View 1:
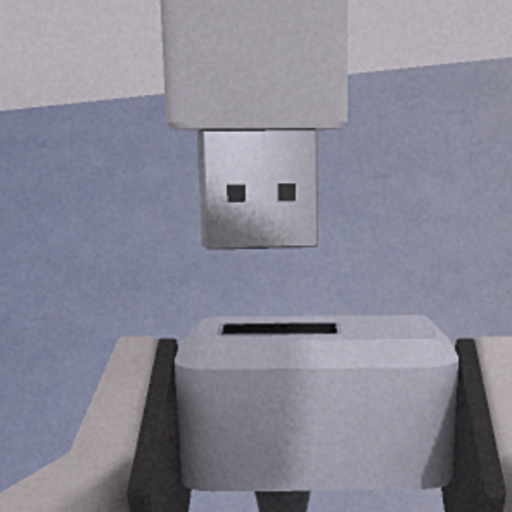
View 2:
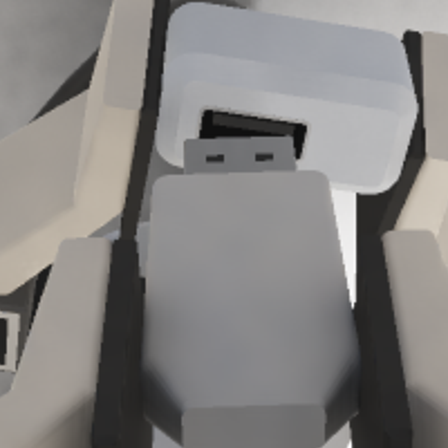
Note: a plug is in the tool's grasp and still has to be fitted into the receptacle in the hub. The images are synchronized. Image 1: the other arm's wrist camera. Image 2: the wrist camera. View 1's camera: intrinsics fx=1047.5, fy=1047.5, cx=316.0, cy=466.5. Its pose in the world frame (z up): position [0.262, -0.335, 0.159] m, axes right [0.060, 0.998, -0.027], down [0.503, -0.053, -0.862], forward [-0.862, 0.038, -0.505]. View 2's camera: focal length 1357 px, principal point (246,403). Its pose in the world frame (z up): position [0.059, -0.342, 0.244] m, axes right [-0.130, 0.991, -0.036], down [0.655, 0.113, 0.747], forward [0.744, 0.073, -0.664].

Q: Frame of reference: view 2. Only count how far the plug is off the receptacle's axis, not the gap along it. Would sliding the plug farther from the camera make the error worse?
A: No
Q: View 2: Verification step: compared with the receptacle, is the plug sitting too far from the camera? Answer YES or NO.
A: NO
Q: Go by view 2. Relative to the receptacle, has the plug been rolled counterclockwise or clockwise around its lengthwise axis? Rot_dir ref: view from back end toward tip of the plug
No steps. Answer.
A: counterclockwise
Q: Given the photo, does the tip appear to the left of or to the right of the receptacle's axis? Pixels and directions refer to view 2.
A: left
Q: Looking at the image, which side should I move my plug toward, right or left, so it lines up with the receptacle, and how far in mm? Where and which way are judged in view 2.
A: Right, 1.6 mm
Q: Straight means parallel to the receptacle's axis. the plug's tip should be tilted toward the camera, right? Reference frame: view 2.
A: yes
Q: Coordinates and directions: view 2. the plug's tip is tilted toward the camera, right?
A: no
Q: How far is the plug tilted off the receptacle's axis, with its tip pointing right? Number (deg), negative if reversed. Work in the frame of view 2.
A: -1
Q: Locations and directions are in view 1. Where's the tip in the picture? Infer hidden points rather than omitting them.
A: (259,247)
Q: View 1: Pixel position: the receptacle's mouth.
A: (279,329)
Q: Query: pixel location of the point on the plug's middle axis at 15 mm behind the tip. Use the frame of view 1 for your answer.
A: (255,98)
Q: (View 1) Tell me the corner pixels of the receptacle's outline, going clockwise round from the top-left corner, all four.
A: (223,324), (336,323), (337,334), (220,335)
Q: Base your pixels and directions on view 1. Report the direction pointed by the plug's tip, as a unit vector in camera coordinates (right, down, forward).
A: [0.01, 0.96, 0.27]
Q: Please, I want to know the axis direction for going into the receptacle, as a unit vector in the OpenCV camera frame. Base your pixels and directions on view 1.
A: [0.01, 0.93, 0.37]
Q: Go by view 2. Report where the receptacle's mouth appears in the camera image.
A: (252,134)
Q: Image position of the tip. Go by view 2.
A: (238,155)
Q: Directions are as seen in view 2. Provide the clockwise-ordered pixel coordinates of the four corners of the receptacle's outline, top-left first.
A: (203,108), (308,124), (300,160), (197,145)
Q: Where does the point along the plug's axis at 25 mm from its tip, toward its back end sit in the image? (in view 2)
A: (244,262)
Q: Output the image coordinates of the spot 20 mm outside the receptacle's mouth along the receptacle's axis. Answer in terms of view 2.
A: (255,228)
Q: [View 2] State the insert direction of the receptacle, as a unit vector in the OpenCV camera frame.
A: [-0.01, -0.65, 0.76]
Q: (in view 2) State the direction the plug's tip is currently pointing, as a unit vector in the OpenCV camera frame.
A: [-0.03, -0.56, 0.83]
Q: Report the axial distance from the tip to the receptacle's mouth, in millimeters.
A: 8.5
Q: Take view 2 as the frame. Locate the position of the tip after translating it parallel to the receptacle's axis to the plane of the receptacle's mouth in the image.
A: (238,118)
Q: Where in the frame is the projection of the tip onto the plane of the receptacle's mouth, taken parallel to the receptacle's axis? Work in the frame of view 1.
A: (261,325)
